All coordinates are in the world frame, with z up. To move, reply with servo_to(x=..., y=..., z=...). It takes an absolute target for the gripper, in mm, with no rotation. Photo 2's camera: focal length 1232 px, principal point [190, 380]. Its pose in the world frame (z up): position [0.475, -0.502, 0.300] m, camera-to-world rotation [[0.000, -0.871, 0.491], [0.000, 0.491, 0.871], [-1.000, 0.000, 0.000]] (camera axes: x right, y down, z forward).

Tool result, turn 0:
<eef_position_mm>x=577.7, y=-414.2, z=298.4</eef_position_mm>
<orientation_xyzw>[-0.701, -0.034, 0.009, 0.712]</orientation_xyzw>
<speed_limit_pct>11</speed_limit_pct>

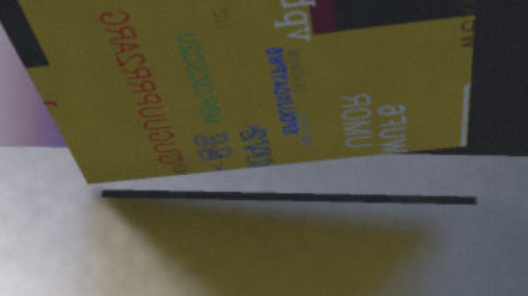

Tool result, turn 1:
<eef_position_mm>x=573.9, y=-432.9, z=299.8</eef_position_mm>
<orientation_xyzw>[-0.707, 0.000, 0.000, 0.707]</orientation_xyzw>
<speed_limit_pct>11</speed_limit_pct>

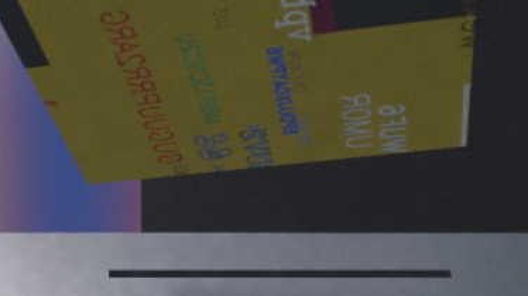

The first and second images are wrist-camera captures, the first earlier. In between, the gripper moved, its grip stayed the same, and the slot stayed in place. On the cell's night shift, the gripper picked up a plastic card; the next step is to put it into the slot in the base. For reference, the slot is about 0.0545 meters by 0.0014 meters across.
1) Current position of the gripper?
x=573.9, y=-432.9, z=299.8

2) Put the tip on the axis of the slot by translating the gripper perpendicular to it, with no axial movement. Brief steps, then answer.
Now at x=573.9, y=-432.9, z=299.8
Move by x=-1.7, y=0.0, z=-2.6
x: 573.9 - 1.7 = 572.2
y: -432.9 + 0.0 = -432.9
z: 299.8 - 2.6 = 297.2
Final answer: servo_to(x=572.2, y=-432.9, z=297.2)
